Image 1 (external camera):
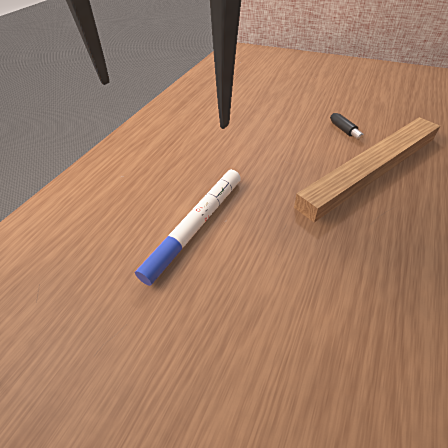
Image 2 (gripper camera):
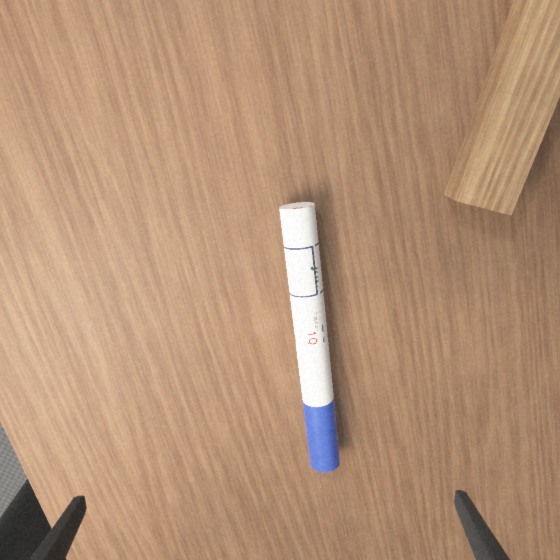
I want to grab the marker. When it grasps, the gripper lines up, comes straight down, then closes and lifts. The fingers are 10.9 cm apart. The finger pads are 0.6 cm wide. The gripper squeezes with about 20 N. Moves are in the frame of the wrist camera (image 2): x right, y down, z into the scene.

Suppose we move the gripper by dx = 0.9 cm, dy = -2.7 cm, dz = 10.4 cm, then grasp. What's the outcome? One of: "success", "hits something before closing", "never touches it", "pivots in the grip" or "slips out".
success
